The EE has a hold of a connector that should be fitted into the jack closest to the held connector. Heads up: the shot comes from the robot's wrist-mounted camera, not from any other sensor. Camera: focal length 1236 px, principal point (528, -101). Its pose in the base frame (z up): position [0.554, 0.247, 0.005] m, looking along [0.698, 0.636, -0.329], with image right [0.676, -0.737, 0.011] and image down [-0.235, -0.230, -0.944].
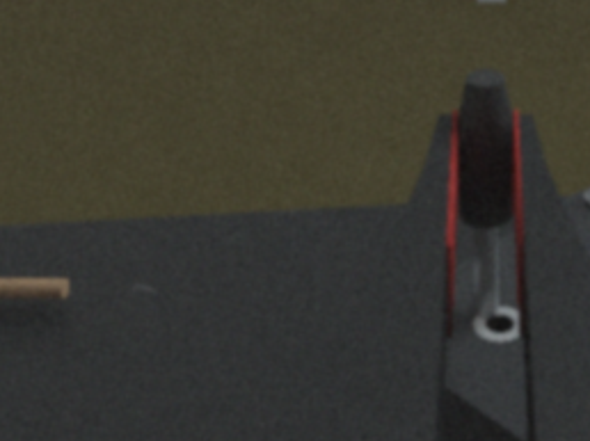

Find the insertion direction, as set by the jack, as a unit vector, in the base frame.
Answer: [0.00, 0.00, -1.00]
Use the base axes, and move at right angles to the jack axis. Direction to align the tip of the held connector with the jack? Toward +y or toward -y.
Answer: -y
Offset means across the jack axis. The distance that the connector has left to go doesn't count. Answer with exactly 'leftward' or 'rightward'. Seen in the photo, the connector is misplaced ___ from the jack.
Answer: leftward
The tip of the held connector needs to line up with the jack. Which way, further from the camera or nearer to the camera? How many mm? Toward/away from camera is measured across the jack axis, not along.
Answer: Nearer, 2.5 mm
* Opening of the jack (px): (500, 323)
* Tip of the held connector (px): (485, 312)
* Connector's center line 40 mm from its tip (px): (485, 81)
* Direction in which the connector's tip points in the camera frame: [-0.01, 0.94, 0.33]
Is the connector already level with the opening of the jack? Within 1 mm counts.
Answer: Yes
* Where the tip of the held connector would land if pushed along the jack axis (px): (485, 313)
